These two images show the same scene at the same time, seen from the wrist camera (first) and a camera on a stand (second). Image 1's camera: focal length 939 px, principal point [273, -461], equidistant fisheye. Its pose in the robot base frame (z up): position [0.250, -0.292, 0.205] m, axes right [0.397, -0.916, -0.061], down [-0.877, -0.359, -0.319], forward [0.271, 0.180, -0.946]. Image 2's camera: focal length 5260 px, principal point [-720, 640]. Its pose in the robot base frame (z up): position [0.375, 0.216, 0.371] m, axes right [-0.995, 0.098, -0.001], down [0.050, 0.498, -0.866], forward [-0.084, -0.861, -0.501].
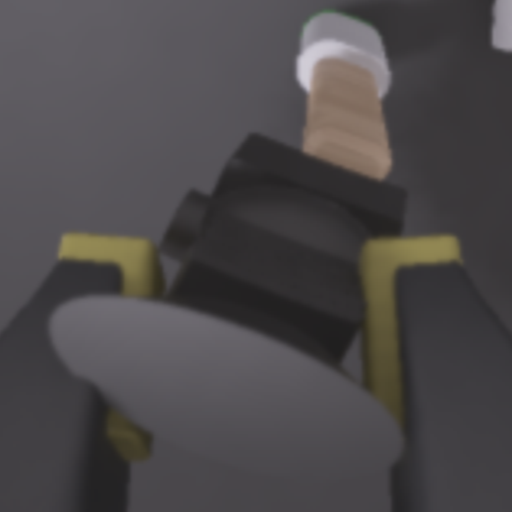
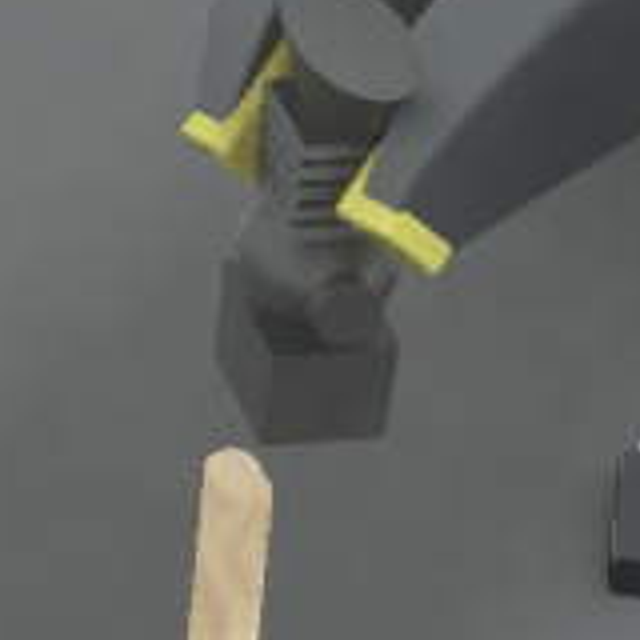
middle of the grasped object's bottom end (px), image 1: [306, 210]
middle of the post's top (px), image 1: [347, 160]
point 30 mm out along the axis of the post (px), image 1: [351, 249]
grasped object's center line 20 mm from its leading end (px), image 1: [280, 270]
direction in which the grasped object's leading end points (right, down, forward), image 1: [0.16, 0.36, 0.92]
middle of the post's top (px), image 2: [240, 466]
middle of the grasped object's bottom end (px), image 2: [298, 393]
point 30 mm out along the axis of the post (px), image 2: [264, 233]
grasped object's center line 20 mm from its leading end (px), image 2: [319, 246]
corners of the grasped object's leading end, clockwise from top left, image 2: [210, 349], [335, 340], [388, 439], [259, 448]
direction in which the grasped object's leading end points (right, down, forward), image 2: [0.00, 0.80, 0.60]
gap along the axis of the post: 11 mm
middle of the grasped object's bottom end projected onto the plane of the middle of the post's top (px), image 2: [289, 477]
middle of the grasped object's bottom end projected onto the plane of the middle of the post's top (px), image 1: [308, 181]
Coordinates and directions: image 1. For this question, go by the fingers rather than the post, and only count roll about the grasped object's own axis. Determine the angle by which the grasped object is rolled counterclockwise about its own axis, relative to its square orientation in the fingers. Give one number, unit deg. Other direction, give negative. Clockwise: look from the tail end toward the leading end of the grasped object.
-22
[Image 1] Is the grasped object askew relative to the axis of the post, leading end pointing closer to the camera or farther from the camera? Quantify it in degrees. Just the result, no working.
3° farther
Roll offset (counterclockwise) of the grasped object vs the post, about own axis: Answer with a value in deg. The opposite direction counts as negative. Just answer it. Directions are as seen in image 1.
2
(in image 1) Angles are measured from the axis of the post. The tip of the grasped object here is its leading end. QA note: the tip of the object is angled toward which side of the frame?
Right
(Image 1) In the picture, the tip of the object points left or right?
right
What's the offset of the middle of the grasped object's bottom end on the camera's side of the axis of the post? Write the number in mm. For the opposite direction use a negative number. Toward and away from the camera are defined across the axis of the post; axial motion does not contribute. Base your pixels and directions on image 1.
-3
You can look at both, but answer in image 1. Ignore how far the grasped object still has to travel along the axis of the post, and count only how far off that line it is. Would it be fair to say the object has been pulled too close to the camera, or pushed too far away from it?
pushed
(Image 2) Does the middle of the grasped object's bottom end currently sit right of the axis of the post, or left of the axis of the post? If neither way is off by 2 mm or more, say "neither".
right
